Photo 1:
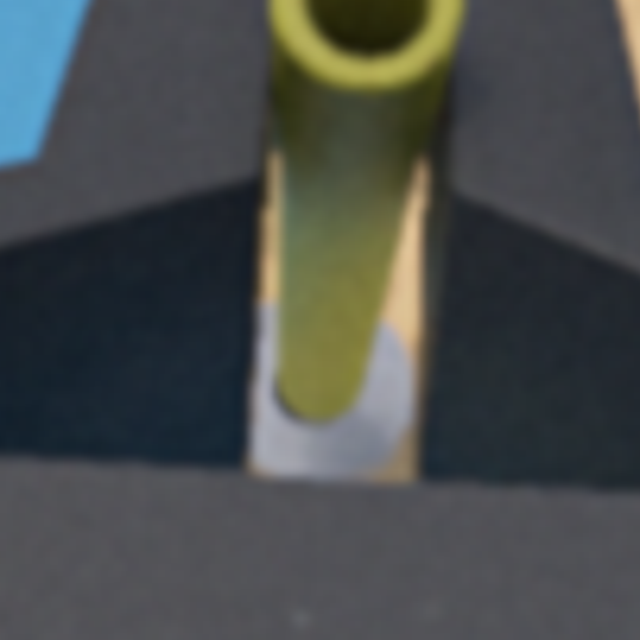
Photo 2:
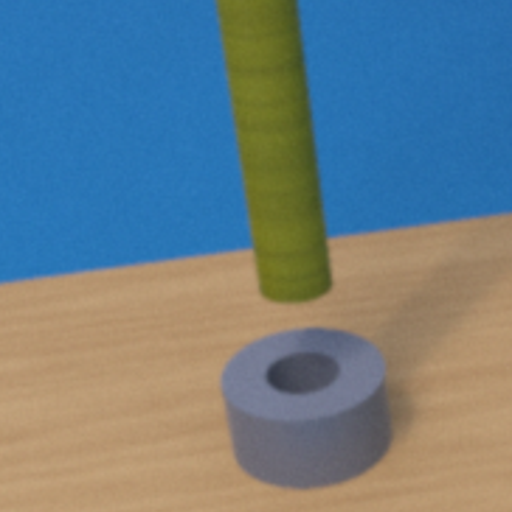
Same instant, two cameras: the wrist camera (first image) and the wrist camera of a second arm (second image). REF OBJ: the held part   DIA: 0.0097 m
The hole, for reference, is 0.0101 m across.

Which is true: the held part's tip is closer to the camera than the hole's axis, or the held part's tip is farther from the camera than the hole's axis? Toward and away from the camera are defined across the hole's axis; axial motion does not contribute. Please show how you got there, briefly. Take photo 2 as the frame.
Lower end at x=296, y=286, hole at x=303, y=372
Gap along the axis ≈ 12.4 mm
Pushed straight in, it lands at x=307, y=365
Its miss has a component of 7.2 px farther from the camera
Scale that way ≈ 4.11 px/mm
Offset = 7.2 / 4.11 = 1.8 mm
So: Farther
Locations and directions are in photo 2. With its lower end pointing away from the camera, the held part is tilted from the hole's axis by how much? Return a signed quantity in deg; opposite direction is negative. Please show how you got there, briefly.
If it were straight, the held part would be seen about 59° from end-on
It's seen about 63° from end-on
Its tail end leans 63 - 59 = 4° farther from the camera, so its lower end points closer to the camera
So: -4
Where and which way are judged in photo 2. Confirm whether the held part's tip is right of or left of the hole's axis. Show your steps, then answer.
Lower end at x=296, y=286, hole at x=303, y=372
Gap along the axis ≈ 12.4 mm
Pushed straight in, it lands at x=307, y=365
Its miss has a component of 5.3 px right
Scale that way ≈ 7.43 px/mm
Offset = 5.3 / 7.43 = 0.7 mm
So: Right
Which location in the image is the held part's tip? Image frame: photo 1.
x=321, y=377
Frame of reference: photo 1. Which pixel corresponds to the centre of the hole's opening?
x=316, y=385
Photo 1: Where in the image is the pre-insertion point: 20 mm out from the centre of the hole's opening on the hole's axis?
x=307, y=349
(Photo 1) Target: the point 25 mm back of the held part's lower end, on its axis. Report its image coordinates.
x=326, y=338
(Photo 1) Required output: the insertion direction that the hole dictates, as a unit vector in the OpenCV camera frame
[-0.07, 0.15, 0.99]
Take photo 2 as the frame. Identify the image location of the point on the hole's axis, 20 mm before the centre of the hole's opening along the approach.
x=284, y=243
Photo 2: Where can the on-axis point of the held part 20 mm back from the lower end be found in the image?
x=276, y=142
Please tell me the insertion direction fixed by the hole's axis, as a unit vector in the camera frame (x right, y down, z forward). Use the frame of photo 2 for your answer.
[0.04, 0.74, 0.67]
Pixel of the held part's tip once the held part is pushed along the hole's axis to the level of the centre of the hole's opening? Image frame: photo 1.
x=326, y=397
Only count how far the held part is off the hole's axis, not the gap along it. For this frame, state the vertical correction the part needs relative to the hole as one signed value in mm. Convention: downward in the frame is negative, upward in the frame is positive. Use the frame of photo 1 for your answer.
+1.5 mm
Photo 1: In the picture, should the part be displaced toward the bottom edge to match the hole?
No
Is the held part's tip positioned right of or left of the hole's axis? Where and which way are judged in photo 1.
Right
